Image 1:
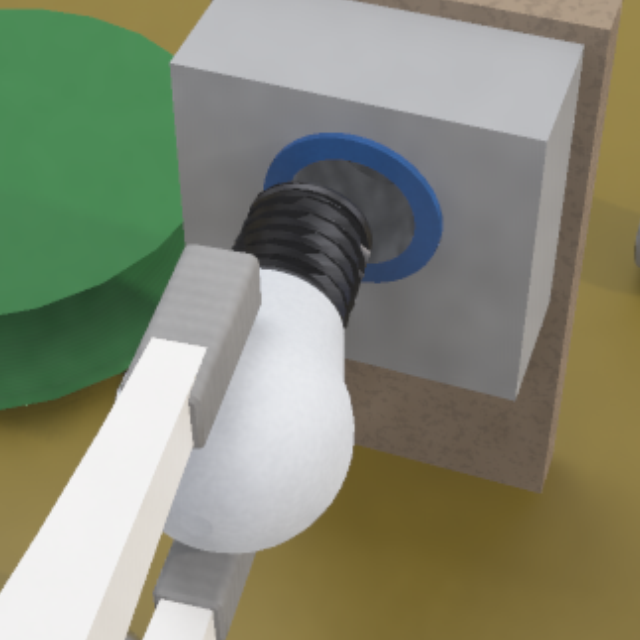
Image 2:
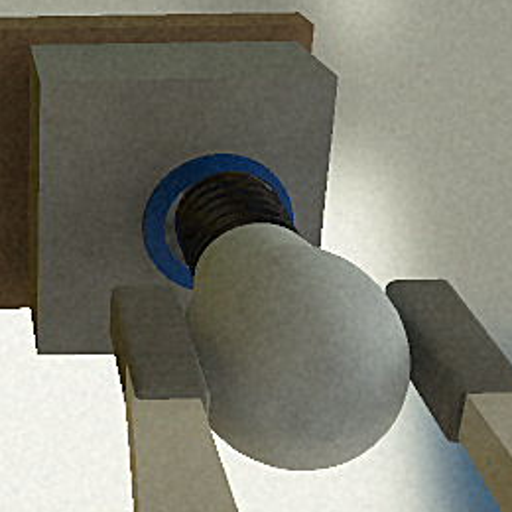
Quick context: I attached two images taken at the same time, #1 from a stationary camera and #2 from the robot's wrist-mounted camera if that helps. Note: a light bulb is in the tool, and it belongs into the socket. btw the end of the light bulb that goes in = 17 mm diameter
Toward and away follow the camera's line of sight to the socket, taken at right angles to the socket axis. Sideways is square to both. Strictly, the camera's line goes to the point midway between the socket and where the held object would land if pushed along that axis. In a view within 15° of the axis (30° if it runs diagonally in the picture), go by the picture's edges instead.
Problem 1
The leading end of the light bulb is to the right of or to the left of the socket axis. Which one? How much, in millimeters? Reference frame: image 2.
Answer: right, 2 mm
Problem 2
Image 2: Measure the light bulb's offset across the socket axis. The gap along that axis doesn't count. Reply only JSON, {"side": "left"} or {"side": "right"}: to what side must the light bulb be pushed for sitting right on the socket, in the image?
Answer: {"side": "left"}
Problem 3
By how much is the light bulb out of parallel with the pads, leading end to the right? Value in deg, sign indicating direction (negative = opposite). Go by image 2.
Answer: 0.0
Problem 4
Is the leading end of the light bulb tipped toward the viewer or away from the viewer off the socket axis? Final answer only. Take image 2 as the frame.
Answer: toward
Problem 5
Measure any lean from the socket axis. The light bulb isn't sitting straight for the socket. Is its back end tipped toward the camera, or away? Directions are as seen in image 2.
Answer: Away
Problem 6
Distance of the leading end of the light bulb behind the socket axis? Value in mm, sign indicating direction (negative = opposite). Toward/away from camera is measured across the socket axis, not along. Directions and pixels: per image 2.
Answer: -3
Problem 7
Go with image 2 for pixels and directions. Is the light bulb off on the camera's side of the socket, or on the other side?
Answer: the camera's side
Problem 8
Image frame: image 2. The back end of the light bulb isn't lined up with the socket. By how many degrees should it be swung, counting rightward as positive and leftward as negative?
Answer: +3.1°
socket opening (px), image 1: [350, 212]
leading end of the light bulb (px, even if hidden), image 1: [311, 227]
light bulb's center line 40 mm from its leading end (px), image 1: [219, 465]
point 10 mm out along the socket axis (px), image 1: [325, 263]
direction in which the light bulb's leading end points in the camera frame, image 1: [0.26, -0.68, 0.68]
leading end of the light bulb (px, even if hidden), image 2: [226, 215]
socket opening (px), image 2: [218, 226]
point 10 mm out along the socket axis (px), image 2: [234, 254]
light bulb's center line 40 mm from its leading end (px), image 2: [303, 380]
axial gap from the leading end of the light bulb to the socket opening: 4 mm
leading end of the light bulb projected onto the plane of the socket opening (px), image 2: [219, 204]
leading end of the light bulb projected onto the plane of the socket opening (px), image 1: [322, 206]
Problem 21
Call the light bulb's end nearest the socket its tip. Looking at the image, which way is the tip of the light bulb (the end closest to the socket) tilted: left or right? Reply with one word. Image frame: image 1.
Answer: left
